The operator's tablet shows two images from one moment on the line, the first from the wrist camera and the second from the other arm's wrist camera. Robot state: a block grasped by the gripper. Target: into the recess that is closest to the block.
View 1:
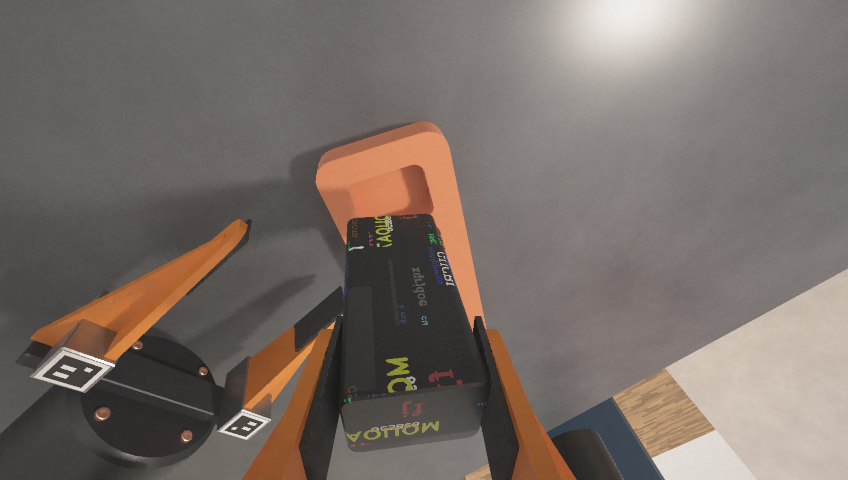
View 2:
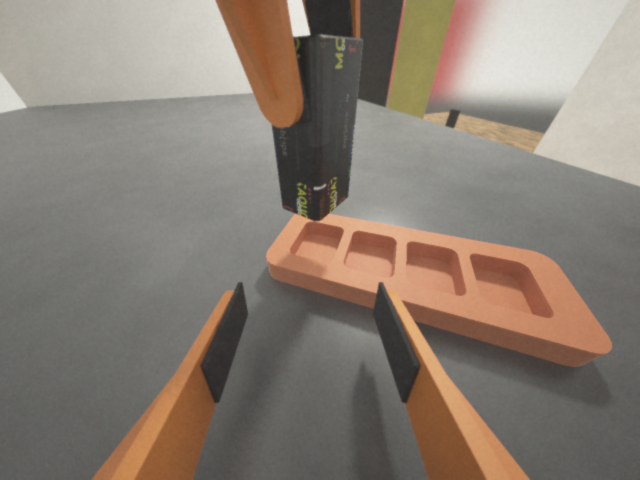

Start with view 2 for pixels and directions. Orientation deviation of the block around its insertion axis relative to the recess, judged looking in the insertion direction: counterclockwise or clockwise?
clockwise
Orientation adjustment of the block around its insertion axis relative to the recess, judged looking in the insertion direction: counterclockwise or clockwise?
counterclockwise
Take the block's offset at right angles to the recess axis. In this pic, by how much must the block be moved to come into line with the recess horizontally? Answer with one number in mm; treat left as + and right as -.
-0.8 mm
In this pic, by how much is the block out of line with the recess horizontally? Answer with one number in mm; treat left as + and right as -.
+0.8 mm
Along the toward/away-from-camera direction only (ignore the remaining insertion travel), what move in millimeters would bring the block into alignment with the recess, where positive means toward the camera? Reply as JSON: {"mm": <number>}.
{"mm": -2.7}
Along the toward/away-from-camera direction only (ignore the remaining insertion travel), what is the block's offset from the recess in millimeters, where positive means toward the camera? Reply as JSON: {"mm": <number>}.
{"mm": 2.7}
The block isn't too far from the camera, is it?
No, it isn't.
